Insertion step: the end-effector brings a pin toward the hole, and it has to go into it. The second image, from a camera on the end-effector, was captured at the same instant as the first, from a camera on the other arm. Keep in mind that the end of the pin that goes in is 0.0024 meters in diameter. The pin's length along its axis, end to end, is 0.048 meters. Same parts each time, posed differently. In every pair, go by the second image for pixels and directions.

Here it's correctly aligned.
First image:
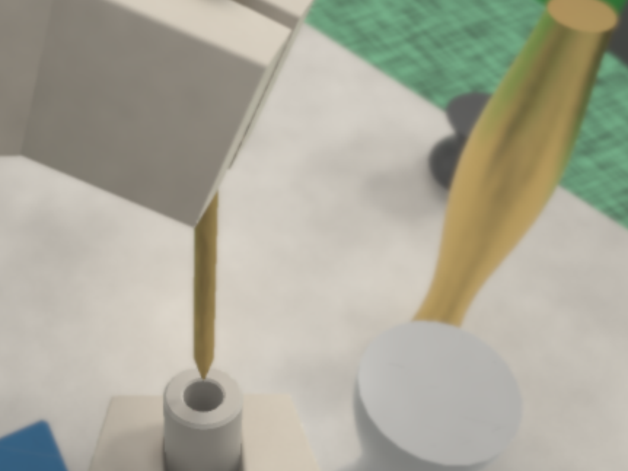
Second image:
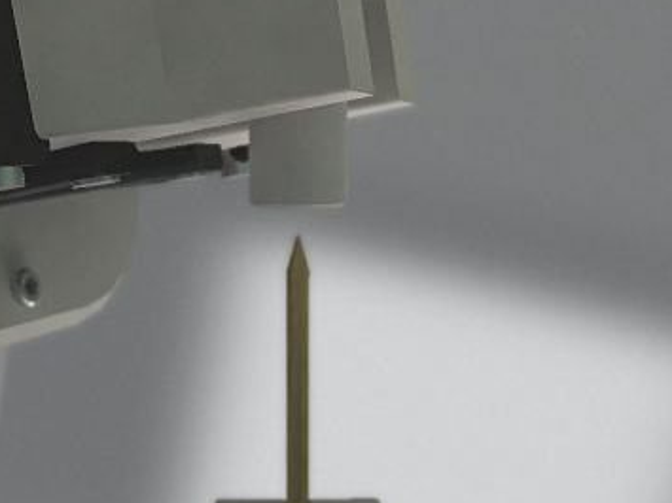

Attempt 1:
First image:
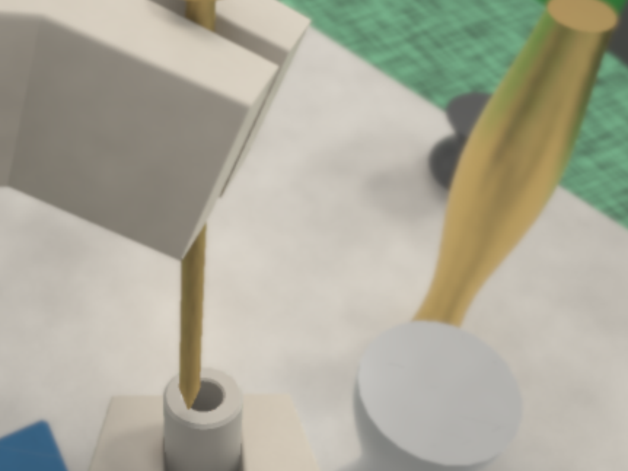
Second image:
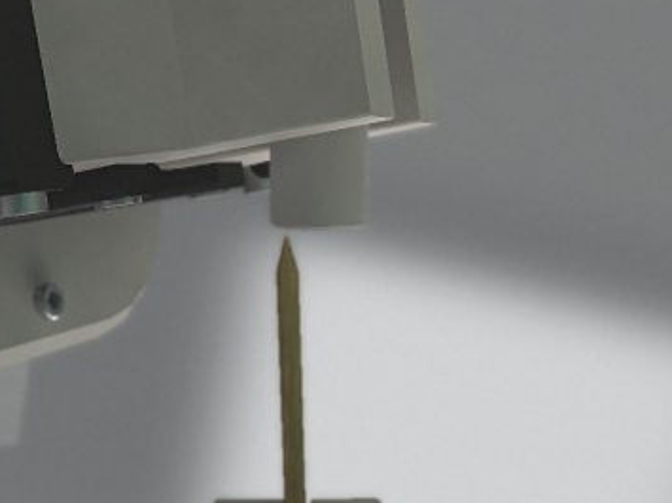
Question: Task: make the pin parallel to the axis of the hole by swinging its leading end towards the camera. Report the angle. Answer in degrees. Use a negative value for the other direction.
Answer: -1
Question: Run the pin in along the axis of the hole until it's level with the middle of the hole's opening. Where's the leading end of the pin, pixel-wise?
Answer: [286, 227]
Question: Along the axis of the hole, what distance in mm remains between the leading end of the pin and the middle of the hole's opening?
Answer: 0.7 mm

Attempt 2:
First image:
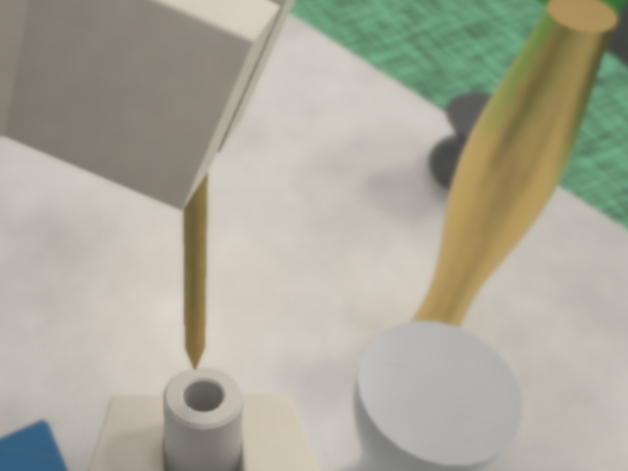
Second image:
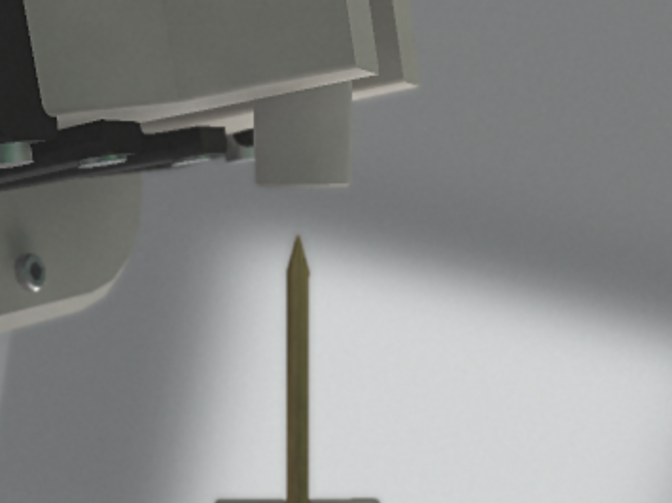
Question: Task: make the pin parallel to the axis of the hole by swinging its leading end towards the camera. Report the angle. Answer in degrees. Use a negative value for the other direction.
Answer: 0
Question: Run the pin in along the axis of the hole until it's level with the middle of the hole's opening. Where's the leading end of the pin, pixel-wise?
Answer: [298, 187]
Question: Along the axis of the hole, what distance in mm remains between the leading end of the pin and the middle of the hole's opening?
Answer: 4.6 mm

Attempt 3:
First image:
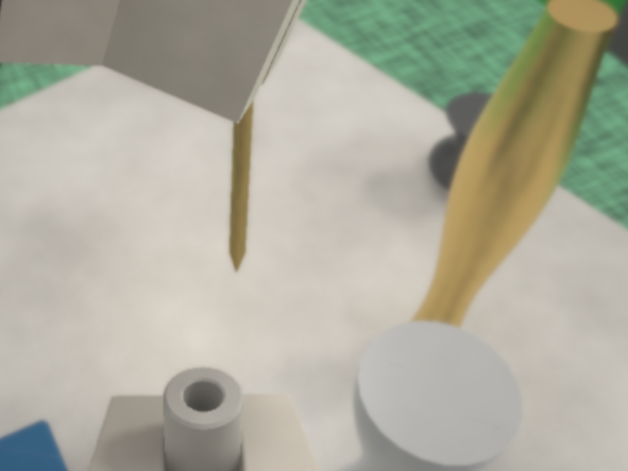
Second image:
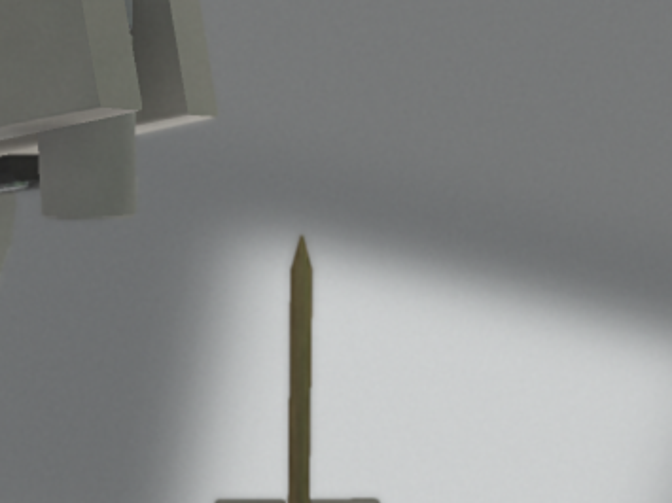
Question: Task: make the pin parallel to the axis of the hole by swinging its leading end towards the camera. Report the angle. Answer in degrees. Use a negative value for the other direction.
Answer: 0
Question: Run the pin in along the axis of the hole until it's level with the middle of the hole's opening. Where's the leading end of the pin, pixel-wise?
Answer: [301, 218]
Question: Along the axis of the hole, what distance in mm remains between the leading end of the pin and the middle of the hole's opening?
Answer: 1.5 mm

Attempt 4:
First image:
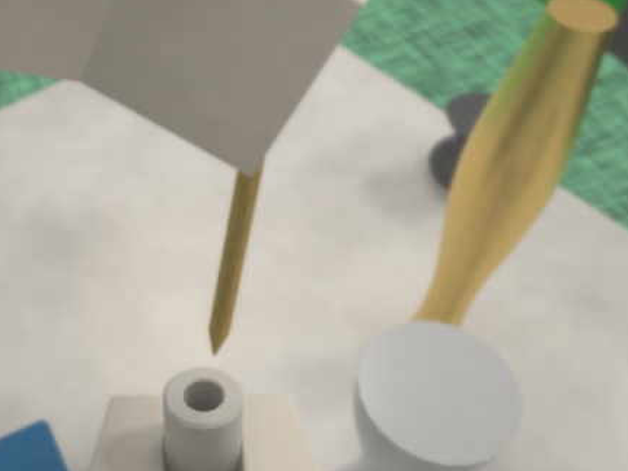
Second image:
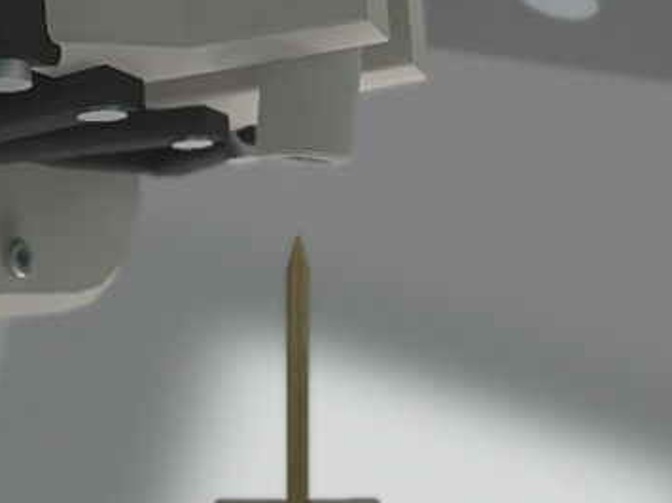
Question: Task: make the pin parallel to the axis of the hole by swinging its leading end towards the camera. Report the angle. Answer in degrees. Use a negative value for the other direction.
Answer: -6
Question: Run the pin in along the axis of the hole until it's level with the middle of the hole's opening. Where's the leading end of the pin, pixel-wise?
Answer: [303, 161]
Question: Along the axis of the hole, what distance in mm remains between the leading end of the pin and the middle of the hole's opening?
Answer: 7.1 mm

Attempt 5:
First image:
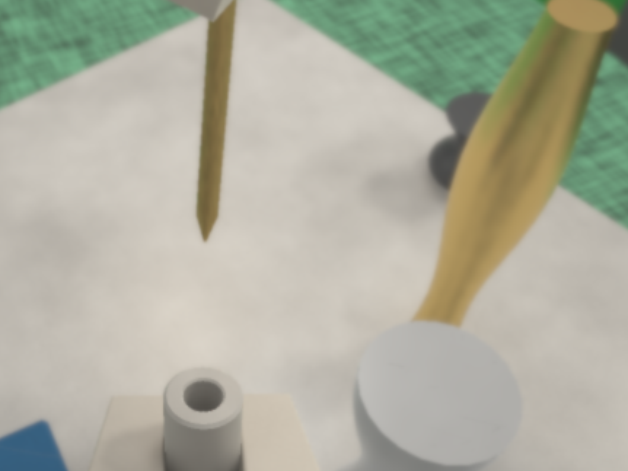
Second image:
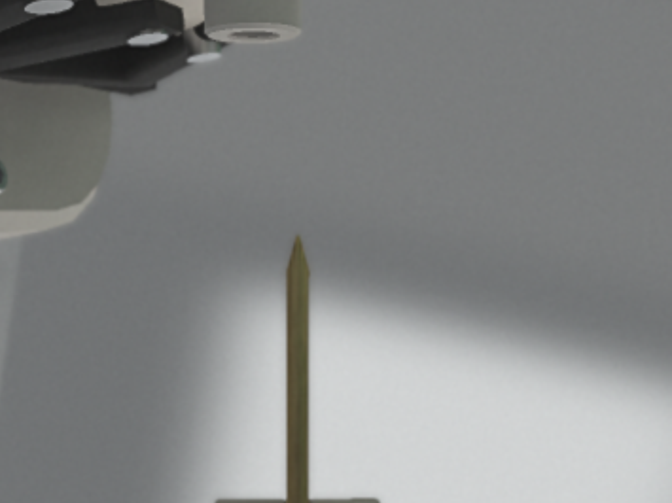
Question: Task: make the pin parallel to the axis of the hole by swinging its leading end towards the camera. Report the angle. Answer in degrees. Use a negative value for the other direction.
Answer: -3
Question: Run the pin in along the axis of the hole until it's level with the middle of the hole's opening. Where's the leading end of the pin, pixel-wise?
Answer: [296, 33]
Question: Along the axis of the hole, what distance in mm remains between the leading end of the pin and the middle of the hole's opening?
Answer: 19.2 mm
